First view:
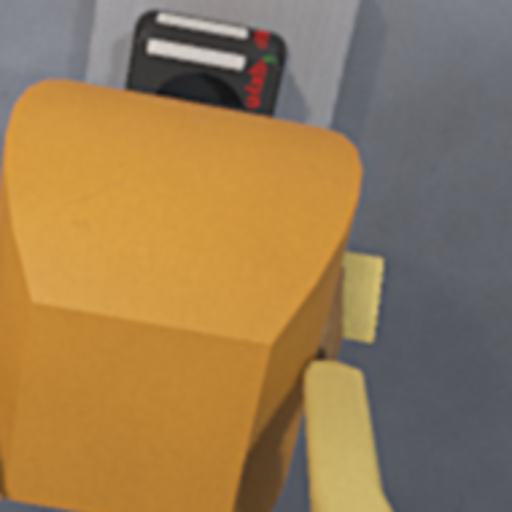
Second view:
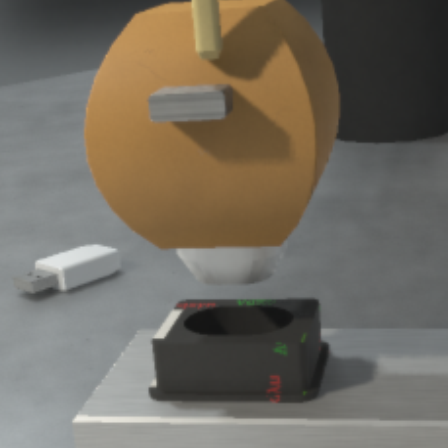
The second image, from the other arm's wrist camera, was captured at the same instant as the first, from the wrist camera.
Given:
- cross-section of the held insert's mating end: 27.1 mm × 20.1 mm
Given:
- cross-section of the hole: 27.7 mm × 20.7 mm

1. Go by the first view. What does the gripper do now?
It's lined up and straight, so slide it straight in.

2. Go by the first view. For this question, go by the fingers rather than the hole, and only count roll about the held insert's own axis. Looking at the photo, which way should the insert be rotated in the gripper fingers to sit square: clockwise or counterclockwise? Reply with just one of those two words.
counterclockwise

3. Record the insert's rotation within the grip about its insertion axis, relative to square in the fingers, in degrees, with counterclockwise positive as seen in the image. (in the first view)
-9°
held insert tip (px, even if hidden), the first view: (187, 158)
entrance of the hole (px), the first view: (193, 132)
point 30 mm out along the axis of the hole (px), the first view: (179, 208)
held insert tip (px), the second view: (234, 275)
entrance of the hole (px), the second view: (238, 320)
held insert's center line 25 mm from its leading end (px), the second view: (226, 176)
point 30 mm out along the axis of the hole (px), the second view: (229, 203)
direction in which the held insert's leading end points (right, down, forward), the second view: [0.08, 0.94, 0.32]
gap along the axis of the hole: 11.8 mm
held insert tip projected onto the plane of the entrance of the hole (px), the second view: (238, 320)
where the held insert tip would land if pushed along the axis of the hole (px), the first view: (192, 132)
